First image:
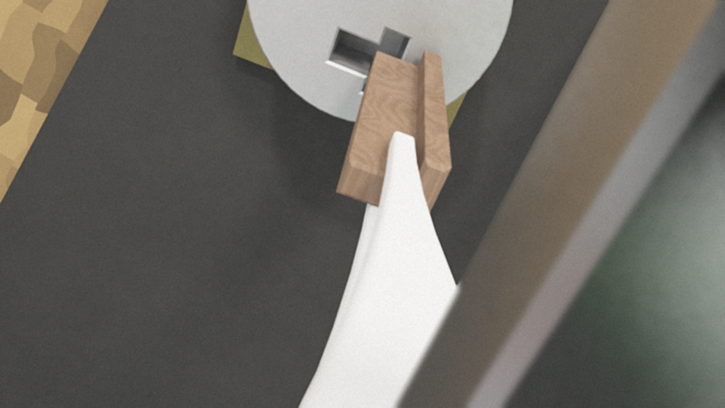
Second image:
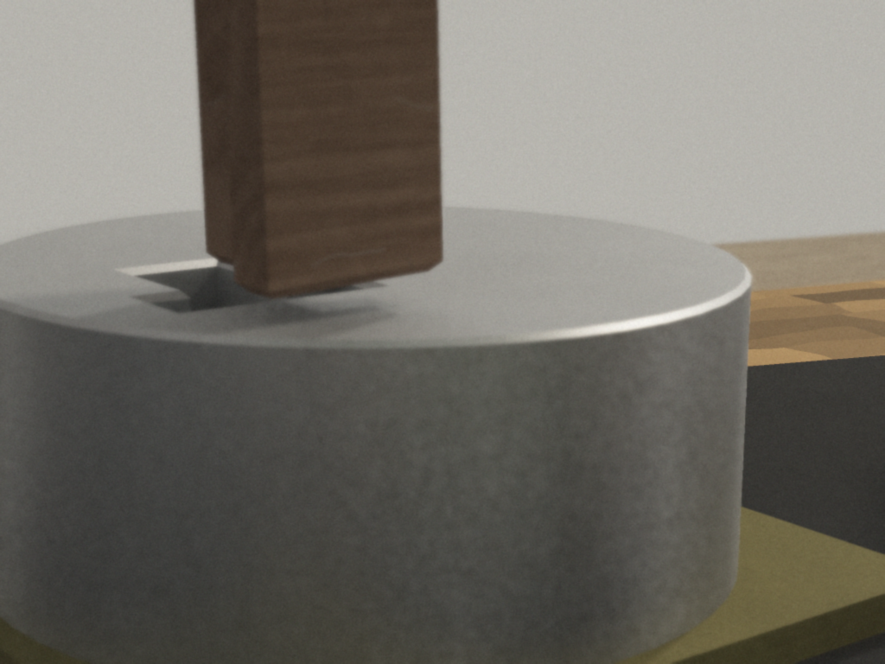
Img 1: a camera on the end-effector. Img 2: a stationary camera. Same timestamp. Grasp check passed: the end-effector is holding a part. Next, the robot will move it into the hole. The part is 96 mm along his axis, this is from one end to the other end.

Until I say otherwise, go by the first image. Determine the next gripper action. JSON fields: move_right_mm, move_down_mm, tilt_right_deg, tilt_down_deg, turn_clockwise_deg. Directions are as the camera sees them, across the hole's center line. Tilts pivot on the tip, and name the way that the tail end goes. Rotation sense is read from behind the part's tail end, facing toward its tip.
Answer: {"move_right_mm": -13.9, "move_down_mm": -4.4, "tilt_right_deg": 1, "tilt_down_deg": -2, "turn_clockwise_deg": 1}
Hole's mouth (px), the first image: (365, 58)
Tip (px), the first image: (401, 72)
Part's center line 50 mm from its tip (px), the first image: (395, 121)
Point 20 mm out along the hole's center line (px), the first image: (360, 72)
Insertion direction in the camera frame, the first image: [0.07, -0.46, 0.88]
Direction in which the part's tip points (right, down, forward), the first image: [0.09, -0.49, 0.87]
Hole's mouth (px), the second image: (224, 280)
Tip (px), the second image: (298, 270)
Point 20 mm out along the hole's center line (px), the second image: (222, 109)
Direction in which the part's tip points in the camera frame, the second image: [0.02, 0.97, 0.23]
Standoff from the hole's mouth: 3.2 mm
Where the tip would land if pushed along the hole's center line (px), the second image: (298, 299)
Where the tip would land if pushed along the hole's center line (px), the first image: (401, 70)
